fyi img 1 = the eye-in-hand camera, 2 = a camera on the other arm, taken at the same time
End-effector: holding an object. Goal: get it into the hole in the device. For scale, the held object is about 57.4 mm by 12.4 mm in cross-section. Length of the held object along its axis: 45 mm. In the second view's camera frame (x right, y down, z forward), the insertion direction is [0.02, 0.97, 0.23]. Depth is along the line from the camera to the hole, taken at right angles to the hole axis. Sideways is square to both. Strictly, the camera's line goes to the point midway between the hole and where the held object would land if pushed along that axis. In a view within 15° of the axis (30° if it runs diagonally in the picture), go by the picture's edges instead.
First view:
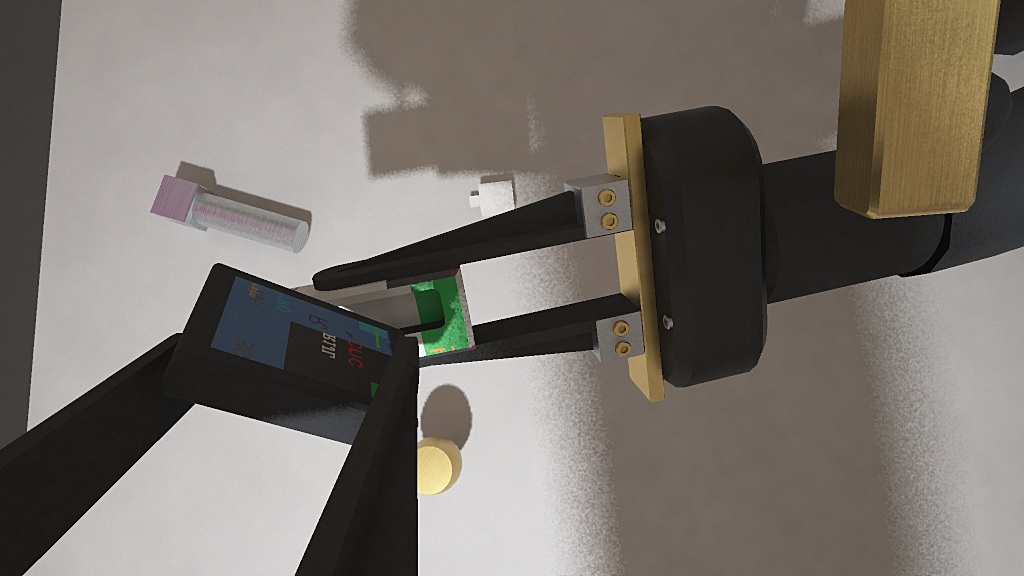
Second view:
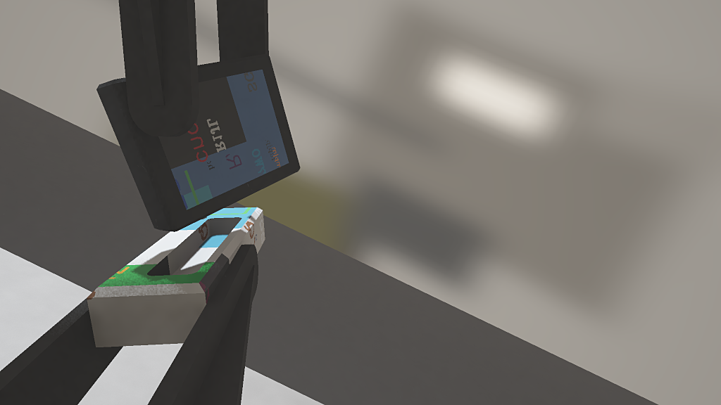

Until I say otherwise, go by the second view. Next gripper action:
Tilt the object's rear end 13° right, pivoting on its leading end. Twist it 39° counterclockwise, as seen from its rear end. Move the object 12 mm left and 6 mm to the near side. Then push it straight in.
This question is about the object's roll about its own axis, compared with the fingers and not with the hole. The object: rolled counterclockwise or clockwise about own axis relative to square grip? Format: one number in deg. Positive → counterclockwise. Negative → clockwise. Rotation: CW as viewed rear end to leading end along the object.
-30
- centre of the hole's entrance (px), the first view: [353, 324]
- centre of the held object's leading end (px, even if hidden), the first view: [309, 314]
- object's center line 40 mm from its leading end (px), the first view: [299, 398]
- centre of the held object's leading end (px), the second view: [236, 196]
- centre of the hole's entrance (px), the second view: [203, 240]
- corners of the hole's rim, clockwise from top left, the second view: [143, 276], [208, 218], [243, 217], [195, 274]
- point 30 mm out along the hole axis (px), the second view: [193, 152]
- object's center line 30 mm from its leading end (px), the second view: [208, 113]
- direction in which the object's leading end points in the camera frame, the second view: [0.21, 0.92, 0.32]
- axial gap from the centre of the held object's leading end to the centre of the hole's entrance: 13 mm
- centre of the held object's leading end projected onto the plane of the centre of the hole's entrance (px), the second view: [240, 231]
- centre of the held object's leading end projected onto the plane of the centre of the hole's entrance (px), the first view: [317, 300]
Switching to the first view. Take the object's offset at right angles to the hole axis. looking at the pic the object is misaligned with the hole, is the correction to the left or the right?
to the right
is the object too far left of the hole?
yes
